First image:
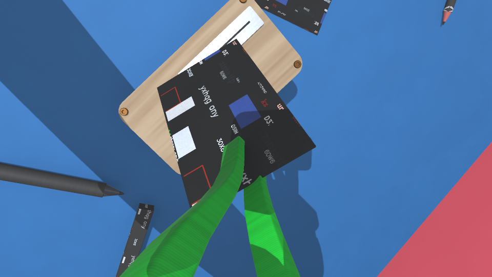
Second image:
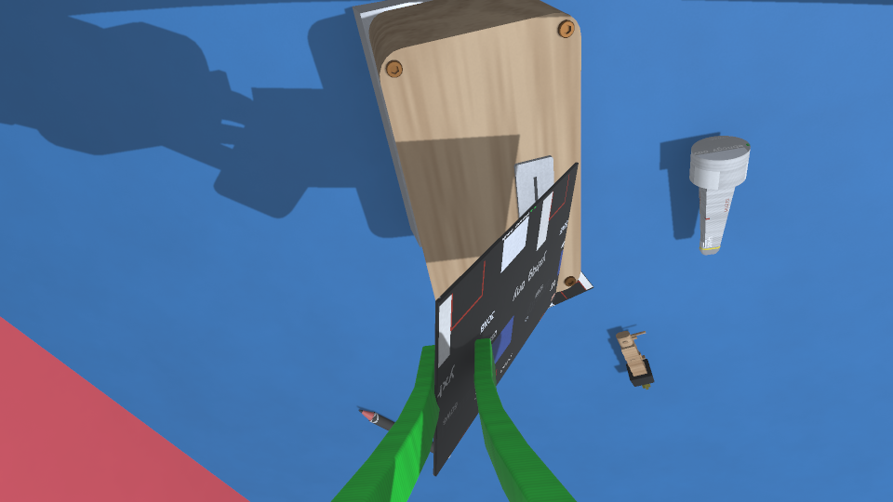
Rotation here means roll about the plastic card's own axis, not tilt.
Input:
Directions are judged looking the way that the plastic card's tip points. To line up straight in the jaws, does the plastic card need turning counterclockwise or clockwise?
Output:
Counterclockwise
